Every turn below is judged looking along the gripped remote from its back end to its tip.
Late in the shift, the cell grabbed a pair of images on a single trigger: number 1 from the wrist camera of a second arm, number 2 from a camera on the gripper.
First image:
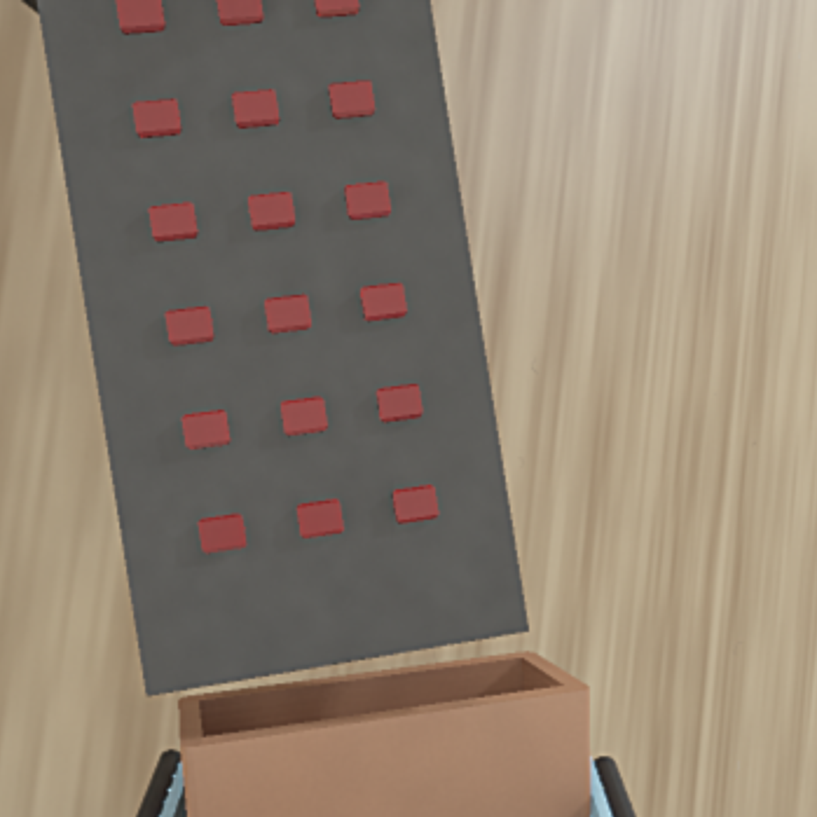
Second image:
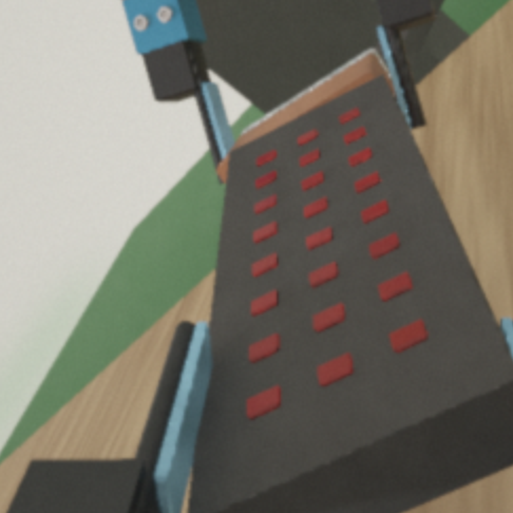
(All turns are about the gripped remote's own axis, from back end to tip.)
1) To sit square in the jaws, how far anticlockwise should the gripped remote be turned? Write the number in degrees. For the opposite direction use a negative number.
-26

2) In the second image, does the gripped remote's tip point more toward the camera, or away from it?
away

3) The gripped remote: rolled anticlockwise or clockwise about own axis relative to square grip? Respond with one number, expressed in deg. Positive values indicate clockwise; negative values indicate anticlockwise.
-26
